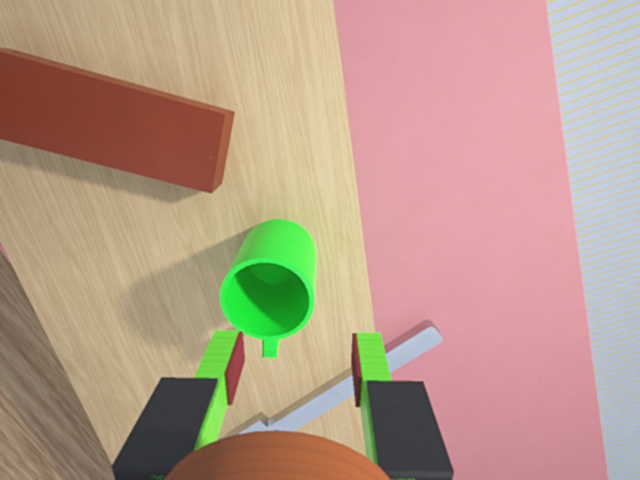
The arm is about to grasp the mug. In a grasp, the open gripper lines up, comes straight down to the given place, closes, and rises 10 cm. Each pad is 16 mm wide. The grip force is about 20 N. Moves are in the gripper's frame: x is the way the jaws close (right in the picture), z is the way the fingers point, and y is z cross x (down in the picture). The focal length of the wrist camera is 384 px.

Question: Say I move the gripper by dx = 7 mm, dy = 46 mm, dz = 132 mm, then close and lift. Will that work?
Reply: Yes.

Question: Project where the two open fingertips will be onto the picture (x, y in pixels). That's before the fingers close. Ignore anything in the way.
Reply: (287, 290) and (347, 291)

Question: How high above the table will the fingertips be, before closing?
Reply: 49 mm
